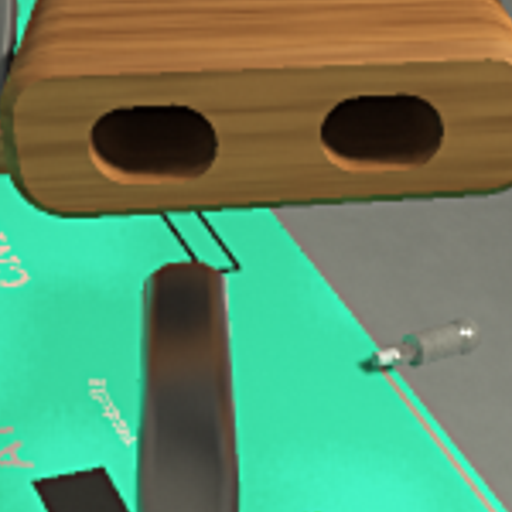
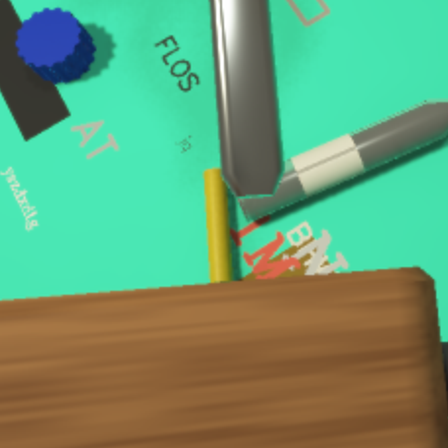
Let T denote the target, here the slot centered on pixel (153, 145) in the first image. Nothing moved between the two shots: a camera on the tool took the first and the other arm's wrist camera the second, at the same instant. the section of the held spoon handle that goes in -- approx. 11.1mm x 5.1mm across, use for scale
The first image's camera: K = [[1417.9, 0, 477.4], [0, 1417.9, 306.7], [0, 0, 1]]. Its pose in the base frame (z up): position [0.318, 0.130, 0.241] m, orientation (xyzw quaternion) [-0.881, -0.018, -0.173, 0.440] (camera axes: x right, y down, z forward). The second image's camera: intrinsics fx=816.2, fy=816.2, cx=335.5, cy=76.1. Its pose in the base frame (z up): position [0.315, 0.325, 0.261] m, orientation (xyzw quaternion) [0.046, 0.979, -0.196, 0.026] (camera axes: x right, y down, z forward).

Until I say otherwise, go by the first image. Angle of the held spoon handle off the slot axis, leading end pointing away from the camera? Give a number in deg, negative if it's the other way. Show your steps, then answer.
If it were straight, the held spoon handle would be seen about 28° from end-on
It's seen about 29° from end-on
Its rear end leans 29 - 28 = 1° farther from the camera, so its leading end points closer to the camera
So: -1
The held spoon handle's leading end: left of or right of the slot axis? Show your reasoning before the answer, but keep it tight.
Leading end at (184, 271), slot at (153, 145)
Gap along the axis ≈ 13.9 mm
Pushed straight in, it lands at (186, 226)
Its miss has a component of 38.1 px right
Scale that way ≈ 7.22 px/mm
Offset = 38.1 / 7.22 = 5.3 mm
So: Right
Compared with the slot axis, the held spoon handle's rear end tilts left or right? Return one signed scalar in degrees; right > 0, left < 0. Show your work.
Leading end at (184, 271)
30 mm back along its center line: (186, 394)
If it were straight, that would be at (180, 389)
The difference has a component of 6.4 px right
At about 8.65 px/mm, that's 6.4 / 8.65 = 0.7 mm
Its rear end leans asin(0.7 / 30) = 1° that way, so its leading end points left
So: 1
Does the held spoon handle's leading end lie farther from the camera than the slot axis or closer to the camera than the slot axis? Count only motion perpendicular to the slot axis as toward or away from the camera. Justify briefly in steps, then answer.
The first image: leading end at (184, 271), slot at (153, 145)
The second image: leading end at (255, 196), slot at (294, 276)
Let g be the gap along the axis, d the offset away from the first image's camera, and s the offset to the right in the first image
s ≈ 5.3 mm
In the first image it looks 16.5 mm out along the axis: 0.39 g + 0.92 d - 0.03 s = 16.5
In the second image it looks 13.9 mm out along the axis: 1.0 g - 0.01 d = 13.9
Solving: g = 14.0 mm, d = 12.2 mm
So: Farther
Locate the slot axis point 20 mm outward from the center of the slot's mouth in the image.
(147, 205)
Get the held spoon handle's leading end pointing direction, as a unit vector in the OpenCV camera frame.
[-0.18, -0.51, 0.84]
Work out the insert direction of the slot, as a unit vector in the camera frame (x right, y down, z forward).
[-0.16, -0.48, 0.86]
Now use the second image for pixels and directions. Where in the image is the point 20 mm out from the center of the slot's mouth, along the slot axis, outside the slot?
(286, 147)
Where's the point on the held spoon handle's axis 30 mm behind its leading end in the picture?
(241, 30)
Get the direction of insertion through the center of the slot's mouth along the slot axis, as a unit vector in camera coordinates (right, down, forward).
[0.08, 0.97, -0.24]
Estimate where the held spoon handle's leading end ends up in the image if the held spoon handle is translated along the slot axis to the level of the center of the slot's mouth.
(260, 280)
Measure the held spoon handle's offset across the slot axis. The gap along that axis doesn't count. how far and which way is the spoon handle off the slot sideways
5.5 mm left
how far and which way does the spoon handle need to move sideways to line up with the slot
5.5 mm right
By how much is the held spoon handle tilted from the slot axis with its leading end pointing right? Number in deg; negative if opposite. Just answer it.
1
